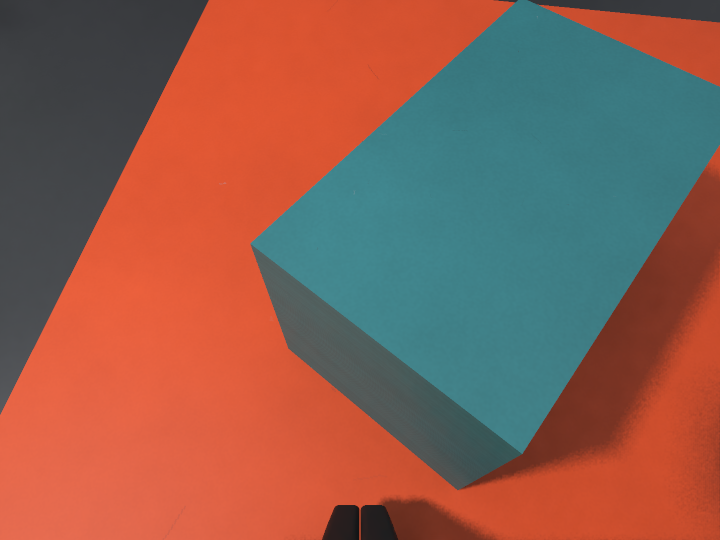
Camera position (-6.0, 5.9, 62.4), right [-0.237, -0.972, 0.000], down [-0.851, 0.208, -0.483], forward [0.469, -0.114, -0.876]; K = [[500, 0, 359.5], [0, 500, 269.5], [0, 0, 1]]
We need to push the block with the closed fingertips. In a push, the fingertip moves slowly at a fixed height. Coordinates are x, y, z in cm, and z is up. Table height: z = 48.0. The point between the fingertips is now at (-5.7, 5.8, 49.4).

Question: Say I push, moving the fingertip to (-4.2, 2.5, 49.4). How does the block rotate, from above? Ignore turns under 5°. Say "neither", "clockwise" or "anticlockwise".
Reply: anticlockwise

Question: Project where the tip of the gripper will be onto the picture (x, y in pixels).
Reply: (474, 429)

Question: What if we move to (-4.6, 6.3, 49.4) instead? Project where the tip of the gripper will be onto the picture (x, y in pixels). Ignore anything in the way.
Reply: (329, 486)
